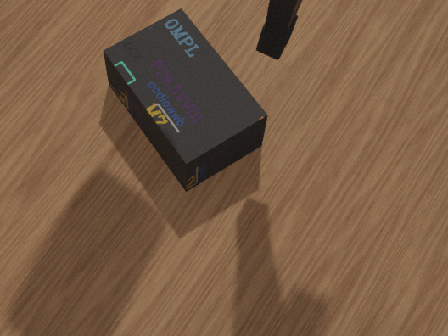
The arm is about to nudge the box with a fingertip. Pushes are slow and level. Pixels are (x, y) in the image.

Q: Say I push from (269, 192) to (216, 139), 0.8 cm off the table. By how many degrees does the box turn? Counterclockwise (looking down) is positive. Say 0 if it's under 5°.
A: 0
